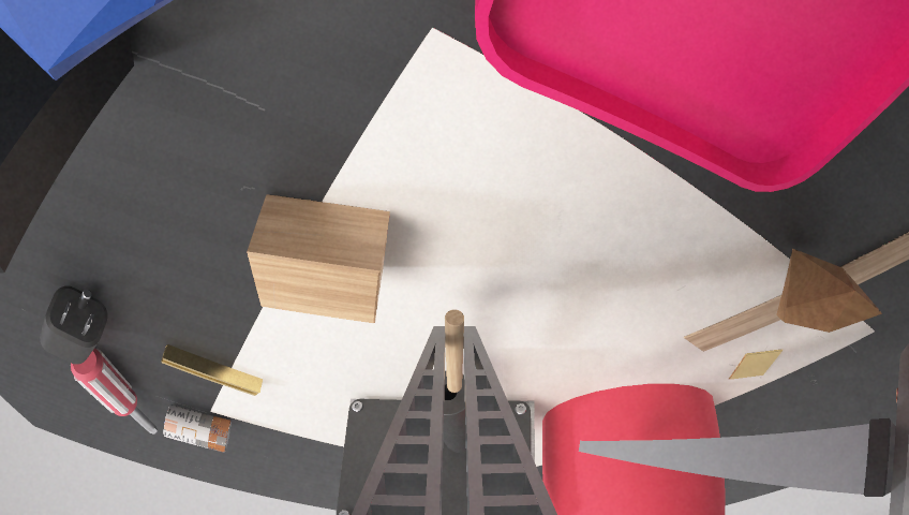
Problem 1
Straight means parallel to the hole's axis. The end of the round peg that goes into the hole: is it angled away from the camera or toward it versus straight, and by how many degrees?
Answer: Away from the camera, 3°
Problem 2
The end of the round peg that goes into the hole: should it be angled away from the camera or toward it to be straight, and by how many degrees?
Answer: Toward the camera, 3°
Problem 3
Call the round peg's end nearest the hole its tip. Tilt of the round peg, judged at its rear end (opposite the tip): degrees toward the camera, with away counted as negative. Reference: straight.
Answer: 3°
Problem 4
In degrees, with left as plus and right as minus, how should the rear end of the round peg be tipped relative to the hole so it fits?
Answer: +5°
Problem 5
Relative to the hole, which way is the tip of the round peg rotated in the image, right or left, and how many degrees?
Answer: Left, 5 degrees
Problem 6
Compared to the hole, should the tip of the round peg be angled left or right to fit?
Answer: Right.
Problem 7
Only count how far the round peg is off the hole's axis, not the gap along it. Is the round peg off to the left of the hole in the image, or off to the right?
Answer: It's off to the right.
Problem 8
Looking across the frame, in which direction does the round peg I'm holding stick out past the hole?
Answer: To the right.
